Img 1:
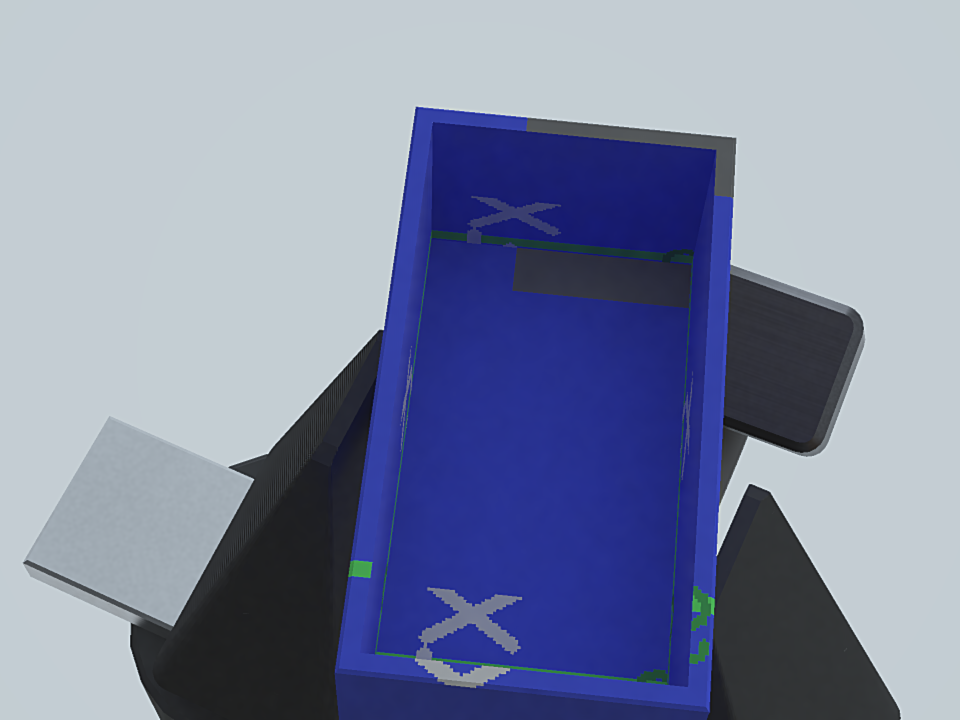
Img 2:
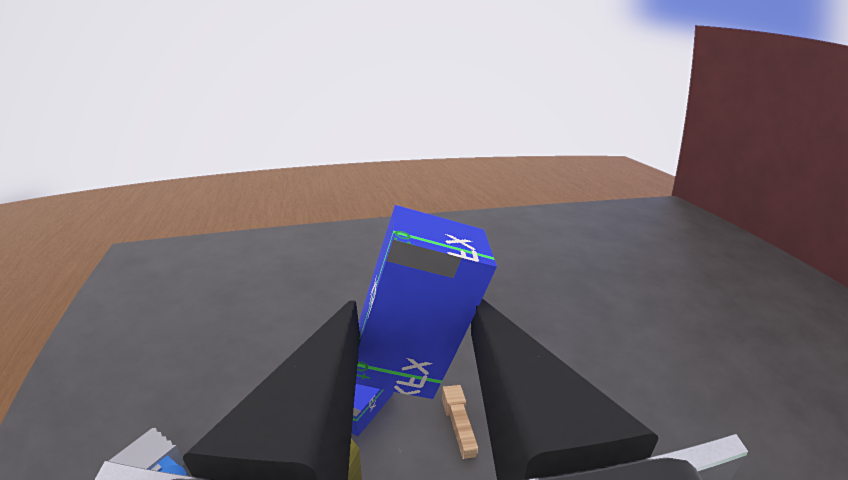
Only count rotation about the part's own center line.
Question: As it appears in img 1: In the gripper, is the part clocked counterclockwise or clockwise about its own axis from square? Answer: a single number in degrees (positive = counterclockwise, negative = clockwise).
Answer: 19
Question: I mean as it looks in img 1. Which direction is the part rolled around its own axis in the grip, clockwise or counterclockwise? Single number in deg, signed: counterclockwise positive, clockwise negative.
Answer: 19
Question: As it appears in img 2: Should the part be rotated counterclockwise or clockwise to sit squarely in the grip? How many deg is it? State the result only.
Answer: Counterclockwise, 19°
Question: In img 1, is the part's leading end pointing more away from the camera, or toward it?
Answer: Toward
